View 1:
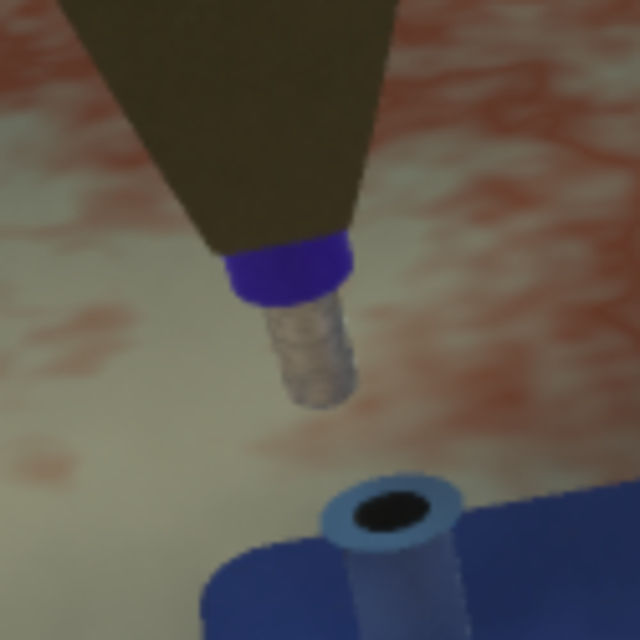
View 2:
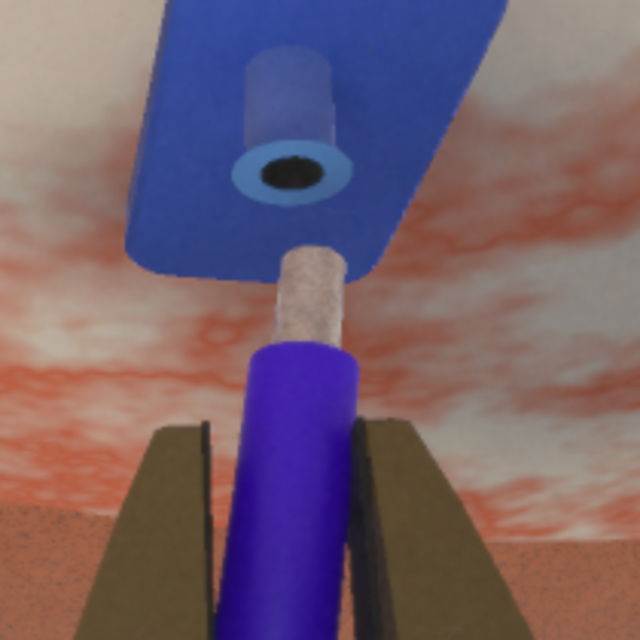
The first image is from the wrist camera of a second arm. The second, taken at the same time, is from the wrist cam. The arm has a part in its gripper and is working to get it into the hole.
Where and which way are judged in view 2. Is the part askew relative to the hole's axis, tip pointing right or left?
Right
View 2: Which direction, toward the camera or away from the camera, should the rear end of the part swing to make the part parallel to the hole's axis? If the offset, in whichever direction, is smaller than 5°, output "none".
none
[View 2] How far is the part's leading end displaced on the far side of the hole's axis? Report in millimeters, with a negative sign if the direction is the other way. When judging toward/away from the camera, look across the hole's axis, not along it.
-3
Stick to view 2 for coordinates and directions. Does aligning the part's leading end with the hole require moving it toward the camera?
No
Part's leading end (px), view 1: (325, 393)
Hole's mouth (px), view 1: (391, 512)
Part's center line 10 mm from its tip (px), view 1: (295, 283)
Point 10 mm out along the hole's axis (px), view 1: (369, 399)
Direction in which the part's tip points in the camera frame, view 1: [0.07, 0.75, 0.66]
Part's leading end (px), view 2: (314, 256)
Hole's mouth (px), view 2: (292, 173)
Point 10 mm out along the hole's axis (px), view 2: (295, 266)
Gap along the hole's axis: 11 mm
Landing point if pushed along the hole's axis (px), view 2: (309, 155)
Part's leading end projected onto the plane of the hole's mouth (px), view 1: (350, 513)
